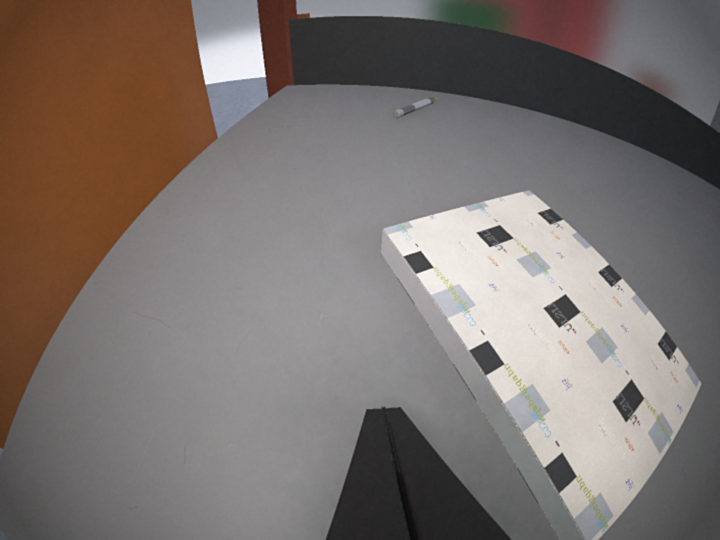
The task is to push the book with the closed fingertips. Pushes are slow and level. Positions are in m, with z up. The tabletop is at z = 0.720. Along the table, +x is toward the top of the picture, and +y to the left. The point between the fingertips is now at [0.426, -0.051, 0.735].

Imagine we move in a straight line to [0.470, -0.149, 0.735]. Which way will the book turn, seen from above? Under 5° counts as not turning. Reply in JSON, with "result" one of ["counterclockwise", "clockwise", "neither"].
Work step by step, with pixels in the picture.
The push goes from [383, 419] to [562, 317].
In the picture, it goes mostly right.
The center of mass is at [561, 324]. Projected to the push's height, it's at [565, 319].
The push's line passes through the center of mass.
Pushing right, through the center of mass, slides it with almost no turn.
Answer: {"result": "neither"}
